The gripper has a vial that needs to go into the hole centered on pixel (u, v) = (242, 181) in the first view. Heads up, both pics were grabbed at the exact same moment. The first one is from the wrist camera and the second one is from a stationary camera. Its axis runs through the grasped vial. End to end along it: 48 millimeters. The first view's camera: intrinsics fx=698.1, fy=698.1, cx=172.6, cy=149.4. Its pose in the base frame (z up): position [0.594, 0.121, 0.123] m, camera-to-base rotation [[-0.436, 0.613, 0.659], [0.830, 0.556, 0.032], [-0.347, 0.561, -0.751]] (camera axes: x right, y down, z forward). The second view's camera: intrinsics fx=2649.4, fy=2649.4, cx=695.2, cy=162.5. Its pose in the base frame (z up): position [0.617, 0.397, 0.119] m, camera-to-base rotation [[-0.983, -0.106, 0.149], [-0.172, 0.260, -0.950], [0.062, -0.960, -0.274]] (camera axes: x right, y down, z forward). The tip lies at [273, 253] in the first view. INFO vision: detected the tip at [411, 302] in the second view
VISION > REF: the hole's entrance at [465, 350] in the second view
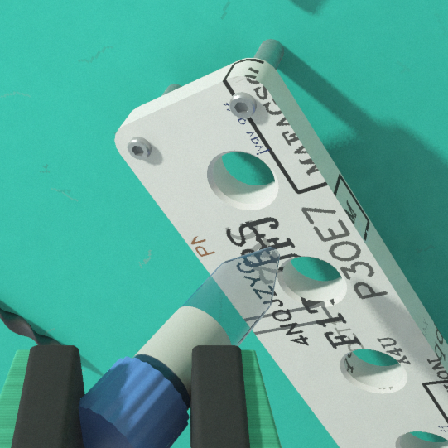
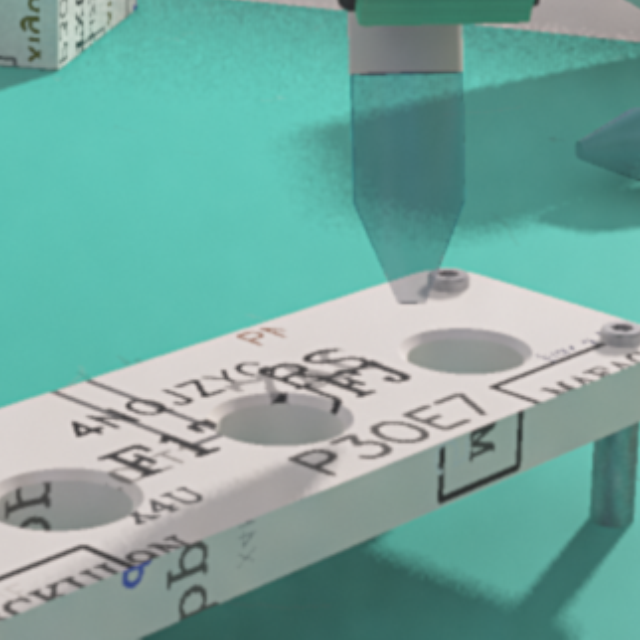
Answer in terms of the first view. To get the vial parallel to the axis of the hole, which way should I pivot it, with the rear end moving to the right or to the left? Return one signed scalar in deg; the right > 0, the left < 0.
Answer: 15.7
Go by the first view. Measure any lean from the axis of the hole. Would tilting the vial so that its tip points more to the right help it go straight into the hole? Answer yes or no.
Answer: no
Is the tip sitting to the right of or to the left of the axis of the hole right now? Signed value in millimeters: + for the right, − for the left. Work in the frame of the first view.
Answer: 10
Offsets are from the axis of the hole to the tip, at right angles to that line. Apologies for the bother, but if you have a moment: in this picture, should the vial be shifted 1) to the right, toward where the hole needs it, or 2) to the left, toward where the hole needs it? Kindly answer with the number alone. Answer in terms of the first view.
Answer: 2
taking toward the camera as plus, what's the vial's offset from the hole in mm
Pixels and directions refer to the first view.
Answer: -6 mm
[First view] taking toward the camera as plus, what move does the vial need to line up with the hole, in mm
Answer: +6 mm
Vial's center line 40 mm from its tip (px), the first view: [139, 407]
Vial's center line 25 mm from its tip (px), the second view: [406, 56]
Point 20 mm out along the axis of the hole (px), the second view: [472, 170]
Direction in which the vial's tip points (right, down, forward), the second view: [0.02, 1.00, 0.01]
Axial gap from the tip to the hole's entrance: 9 mm
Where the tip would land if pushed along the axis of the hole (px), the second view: [409, 385]
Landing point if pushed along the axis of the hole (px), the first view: [284, 222]
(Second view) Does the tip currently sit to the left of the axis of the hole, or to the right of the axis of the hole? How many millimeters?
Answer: Left, 6 mm
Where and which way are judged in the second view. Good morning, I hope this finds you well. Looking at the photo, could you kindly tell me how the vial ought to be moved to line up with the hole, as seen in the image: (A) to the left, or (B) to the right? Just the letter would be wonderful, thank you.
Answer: B
